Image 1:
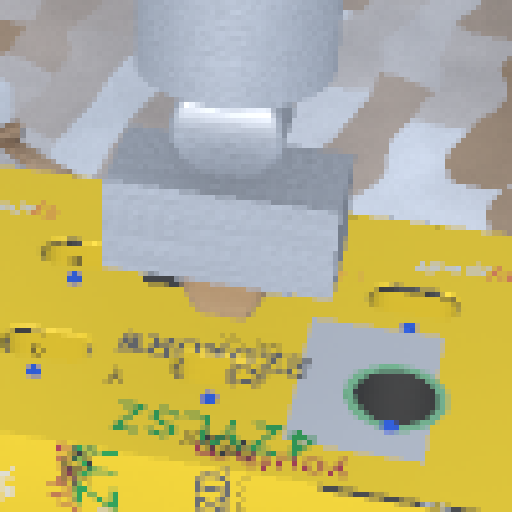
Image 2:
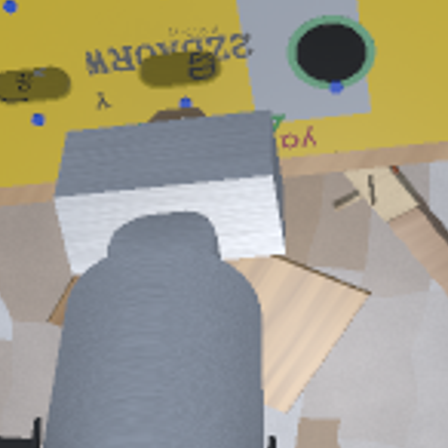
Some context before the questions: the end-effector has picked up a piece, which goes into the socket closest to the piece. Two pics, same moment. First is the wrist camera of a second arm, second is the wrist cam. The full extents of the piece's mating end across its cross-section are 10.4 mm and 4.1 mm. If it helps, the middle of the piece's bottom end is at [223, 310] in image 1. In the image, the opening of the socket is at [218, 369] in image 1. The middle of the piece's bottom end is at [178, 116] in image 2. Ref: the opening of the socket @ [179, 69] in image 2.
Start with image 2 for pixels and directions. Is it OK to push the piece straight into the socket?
Yes. It's lined up and straight, so push it straight in.
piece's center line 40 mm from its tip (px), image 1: [238, 15]
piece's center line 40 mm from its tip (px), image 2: [160, 358]
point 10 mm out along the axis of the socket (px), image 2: [175, 114]
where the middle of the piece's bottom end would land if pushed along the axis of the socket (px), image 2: [182, 72]
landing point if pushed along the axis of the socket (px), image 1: [219, 372]
